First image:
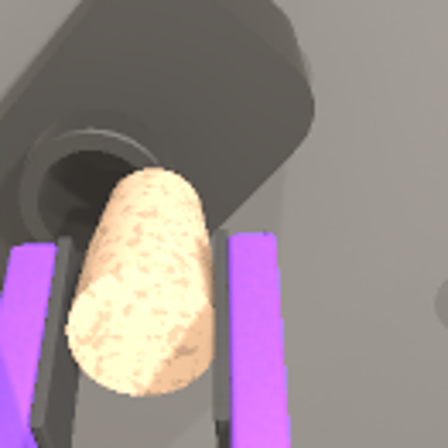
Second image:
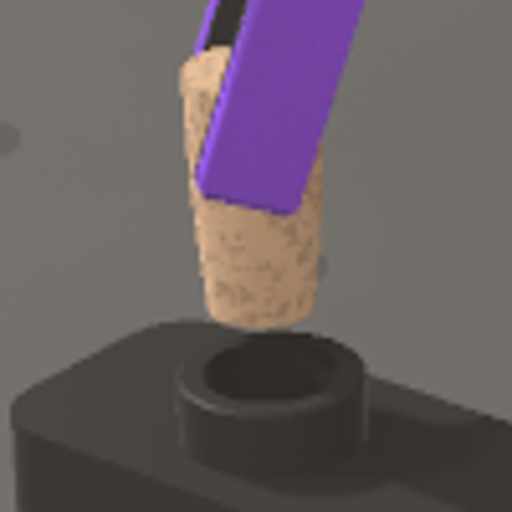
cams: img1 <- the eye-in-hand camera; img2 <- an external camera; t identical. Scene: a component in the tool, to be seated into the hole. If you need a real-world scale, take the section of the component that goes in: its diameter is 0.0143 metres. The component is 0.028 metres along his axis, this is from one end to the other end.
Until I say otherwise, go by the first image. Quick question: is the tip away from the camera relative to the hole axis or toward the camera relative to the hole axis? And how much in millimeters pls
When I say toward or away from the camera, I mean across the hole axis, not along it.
Toward, 2.7 mm
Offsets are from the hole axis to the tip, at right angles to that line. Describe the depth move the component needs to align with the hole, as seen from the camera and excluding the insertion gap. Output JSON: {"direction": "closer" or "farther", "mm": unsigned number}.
{"direction": "farther", "mm": 2.7}
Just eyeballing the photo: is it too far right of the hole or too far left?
It's too far right.
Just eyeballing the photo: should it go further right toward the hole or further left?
It should go further left.
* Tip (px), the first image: (154,211)
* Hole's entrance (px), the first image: (94,203)
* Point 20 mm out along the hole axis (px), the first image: (73,281)
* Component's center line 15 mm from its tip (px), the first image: (149,270)
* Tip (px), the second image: (261,305)
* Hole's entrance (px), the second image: (271,371)
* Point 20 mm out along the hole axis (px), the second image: (264,203)
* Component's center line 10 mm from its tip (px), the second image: (258,221)
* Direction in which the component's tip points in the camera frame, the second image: [0.07, 0.88, 0.48]
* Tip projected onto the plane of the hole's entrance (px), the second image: (263,338)
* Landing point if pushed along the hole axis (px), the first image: (156,197)
